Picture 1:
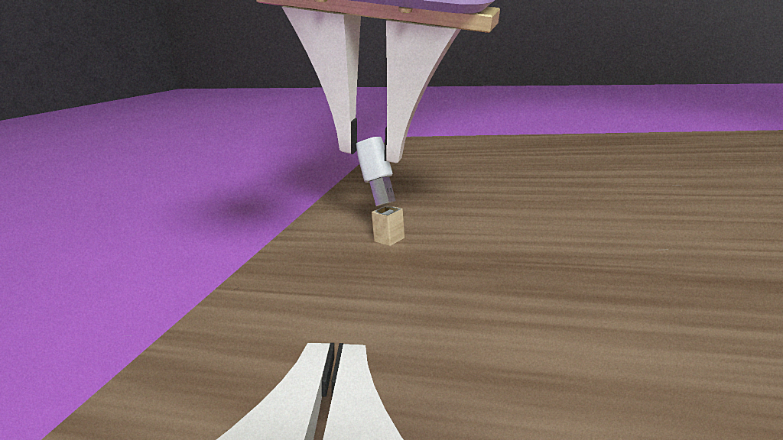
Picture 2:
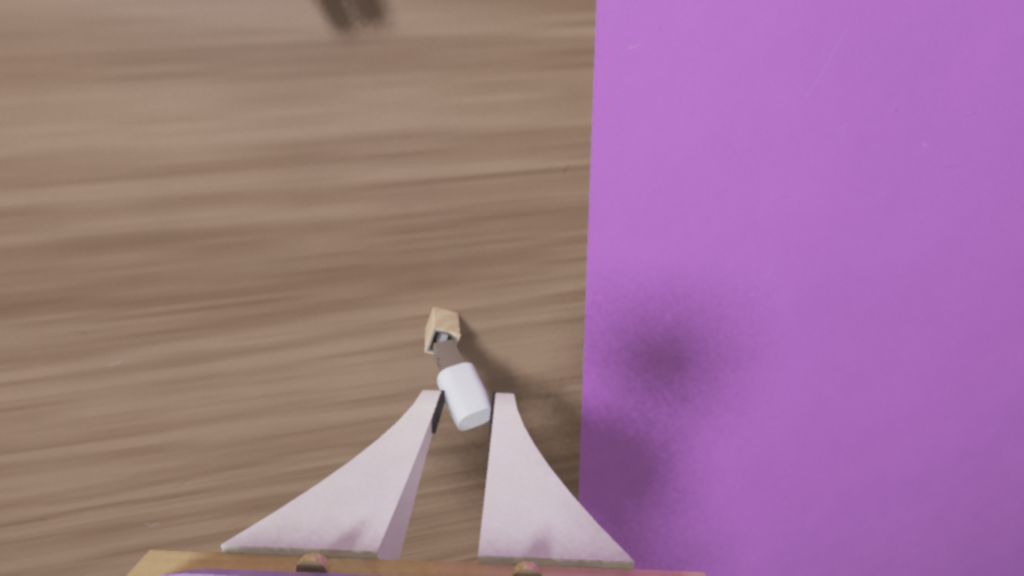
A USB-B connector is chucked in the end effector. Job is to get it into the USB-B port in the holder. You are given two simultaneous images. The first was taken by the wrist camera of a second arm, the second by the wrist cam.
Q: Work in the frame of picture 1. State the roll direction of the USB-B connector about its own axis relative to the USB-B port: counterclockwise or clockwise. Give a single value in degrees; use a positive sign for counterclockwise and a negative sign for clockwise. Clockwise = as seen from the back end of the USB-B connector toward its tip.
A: 19.0
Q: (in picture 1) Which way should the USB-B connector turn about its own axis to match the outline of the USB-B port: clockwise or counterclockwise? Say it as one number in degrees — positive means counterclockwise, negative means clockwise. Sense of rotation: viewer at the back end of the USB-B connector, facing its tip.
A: -19.0
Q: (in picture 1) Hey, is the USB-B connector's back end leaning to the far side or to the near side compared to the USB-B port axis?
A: far side
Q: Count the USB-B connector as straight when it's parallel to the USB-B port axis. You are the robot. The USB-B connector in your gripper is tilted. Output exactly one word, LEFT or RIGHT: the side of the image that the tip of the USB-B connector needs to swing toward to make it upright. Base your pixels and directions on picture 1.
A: LEFT
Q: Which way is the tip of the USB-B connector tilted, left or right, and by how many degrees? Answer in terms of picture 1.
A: Right, 10.3 degrees
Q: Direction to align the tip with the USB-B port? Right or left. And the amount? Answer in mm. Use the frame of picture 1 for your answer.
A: right, 0.4 mm
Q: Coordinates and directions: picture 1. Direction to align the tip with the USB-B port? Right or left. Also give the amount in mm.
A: right, 0.4 mm
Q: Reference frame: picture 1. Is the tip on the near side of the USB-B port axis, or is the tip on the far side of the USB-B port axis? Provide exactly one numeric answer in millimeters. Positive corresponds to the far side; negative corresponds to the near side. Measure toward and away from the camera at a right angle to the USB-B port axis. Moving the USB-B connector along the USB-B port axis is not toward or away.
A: -0.5
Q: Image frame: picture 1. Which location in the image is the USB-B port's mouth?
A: [387, 210]
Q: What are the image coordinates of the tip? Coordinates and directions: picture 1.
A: [385, 203]
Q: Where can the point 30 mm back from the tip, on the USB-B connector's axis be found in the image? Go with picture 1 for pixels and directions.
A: [368, 141]
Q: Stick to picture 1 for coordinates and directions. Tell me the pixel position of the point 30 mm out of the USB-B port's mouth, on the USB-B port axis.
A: [381, 147]
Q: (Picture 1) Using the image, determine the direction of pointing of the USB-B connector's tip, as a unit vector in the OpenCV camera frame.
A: [0.26, 0.97, -0.03]
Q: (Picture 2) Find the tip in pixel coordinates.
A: [443, 347]
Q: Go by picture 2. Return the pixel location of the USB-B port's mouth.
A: [442, 343]
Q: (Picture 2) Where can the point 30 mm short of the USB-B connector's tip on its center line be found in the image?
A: [475, 418]
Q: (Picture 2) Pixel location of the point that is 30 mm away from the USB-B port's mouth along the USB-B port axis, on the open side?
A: [444, 400]
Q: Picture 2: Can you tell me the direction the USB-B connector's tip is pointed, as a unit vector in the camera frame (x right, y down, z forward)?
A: [-0.44, -0.66, 0.61]
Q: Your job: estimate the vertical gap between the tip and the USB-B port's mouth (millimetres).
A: 3.5 mm
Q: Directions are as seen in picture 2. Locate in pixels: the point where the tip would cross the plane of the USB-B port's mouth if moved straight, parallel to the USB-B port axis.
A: [443, 341]
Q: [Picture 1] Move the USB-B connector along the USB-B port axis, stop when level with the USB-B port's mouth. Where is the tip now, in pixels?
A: [386, 210]
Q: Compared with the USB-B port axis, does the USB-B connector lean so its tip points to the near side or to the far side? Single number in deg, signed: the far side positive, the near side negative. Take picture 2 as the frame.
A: -16.9
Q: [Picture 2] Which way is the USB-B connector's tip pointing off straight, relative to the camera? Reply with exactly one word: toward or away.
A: toward
